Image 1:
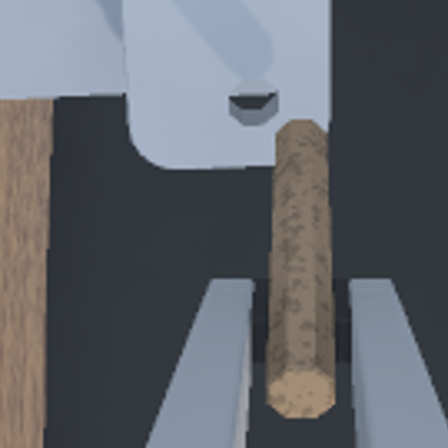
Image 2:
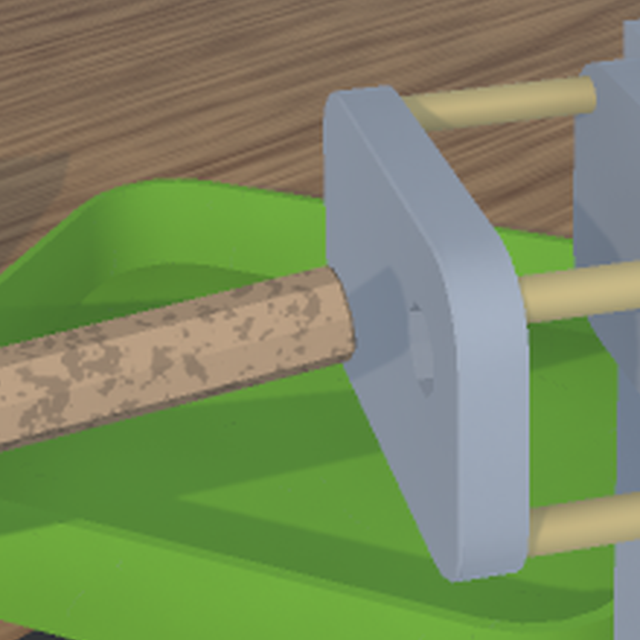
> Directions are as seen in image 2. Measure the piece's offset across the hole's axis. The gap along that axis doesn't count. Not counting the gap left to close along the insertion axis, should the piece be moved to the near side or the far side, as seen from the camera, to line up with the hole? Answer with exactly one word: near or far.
far
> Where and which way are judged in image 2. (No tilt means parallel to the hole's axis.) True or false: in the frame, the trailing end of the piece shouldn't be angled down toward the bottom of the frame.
True
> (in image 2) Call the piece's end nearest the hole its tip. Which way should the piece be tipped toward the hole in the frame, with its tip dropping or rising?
dropping
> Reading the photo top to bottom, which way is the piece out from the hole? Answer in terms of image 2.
Toward the top
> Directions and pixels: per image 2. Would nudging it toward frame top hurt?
Yes
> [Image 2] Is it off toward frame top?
Yes
